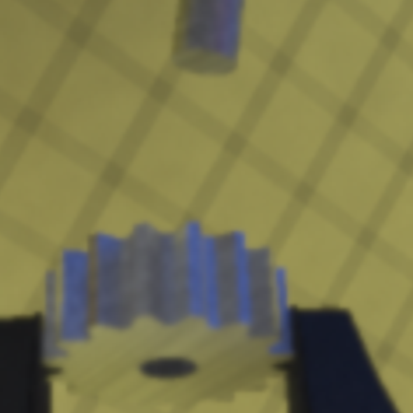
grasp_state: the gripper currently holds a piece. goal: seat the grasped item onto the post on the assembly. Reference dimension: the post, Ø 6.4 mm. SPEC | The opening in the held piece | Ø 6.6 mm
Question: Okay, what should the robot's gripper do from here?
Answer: Swing the piece's back end 8° left and 19° away from the camera, pivoting on its leading end. Move the piece 1.2 mm right and 19.2 mm towards the camera. Then push it straight on.
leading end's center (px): (165, 283)
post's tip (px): (204, 62)
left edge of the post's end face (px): (170, 58)
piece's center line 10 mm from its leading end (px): (168, 363)
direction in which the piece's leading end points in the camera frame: [-0.04, -0.92, 0.40]
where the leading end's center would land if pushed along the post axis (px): (185, 122)
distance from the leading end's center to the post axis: 19.2 mm
